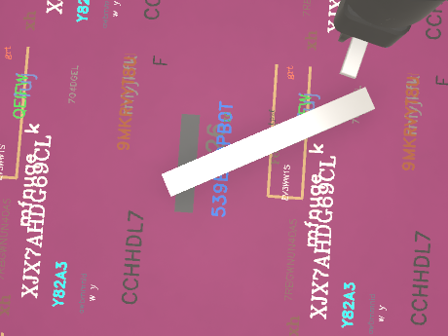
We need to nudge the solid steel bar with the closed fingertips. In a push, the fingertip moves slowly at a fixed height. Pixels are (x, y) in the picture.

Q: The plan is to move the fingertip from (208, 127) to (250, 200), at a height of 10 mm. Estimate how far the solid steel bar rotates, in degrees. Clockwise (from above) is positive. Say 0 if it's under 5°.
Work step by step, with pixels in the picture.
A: In the picture, it goes mostly down.
The center of mass is at (267, 142).
The push's line passes left of the center of mass.
Pushing down, left of the center of mass, turns it counterclockwise.
Answer: -30
